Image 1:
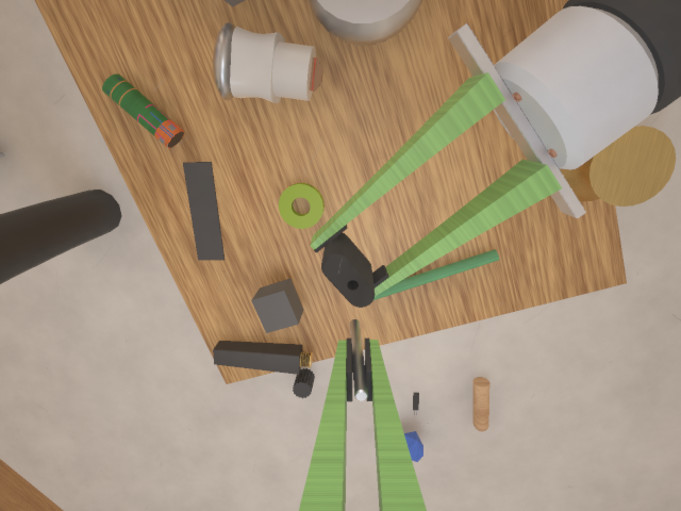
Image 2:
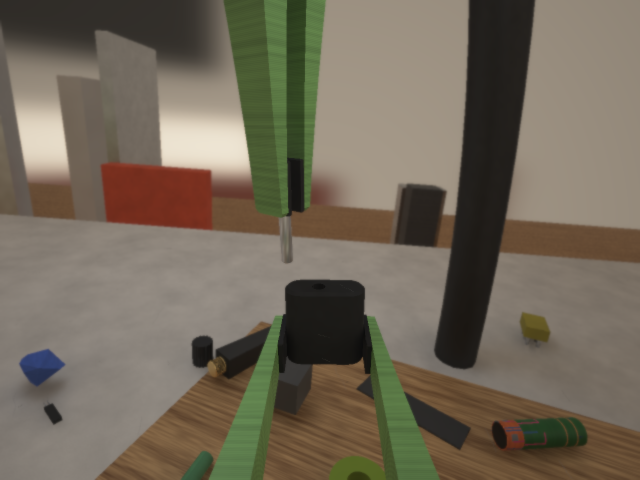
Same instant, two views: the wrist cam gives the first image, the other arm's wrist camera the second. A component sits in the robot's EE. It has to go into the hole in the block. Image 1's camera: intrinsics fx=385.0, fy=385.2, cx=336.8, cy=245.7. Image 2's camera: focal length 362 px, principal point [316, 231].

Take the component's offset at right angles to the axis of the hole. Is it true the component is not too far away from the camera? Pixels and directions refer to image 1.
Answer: No
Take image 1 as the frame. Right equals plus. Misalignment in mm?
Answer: 0.8 mm
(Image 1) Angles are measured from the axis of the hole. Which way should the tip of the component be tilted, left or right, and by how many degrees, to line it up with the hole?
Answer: Right, 2 degrees
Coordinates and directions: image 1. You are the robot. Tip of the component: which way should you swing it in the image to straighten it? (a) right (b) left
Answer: a
